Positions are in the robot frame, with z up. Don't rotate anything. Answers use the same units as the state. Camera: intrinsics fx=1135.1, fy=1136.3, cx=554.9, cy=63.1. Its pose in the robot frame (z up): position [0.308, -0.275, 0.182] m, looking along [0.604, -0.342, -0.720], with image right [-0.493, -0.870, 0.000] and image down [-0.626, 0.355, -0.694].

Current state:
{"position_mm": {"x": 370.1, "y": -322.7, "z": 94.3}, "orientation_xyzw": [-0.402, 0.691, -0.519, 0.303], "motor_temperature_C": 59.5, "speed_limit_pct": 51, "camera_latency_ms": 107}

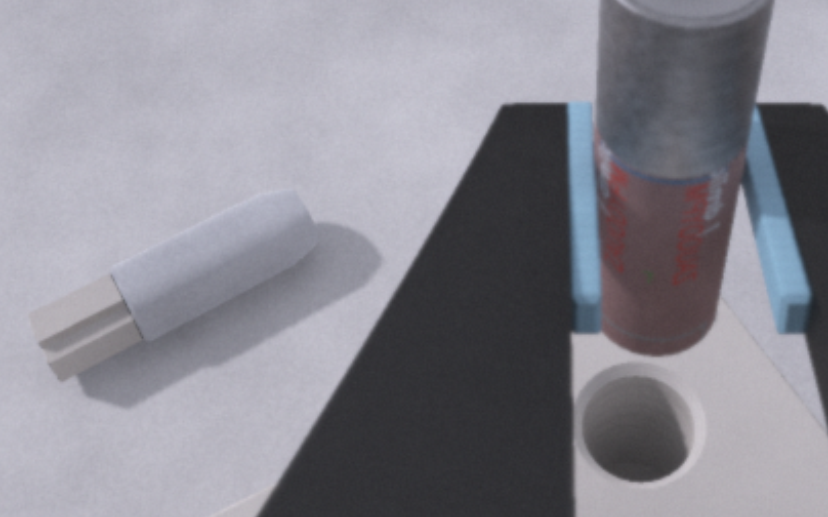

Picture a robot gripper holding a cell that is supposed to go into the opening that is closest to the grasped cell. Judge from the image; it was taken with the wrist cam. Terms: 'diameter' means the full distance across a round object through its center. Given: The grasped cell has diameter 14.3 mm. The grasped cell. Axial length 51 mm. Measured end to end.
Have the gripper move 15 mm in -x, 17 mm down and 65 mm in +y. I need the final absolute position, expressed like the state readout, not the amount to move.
{"x": 355.1, "y": -257.7, "z": 77.3}
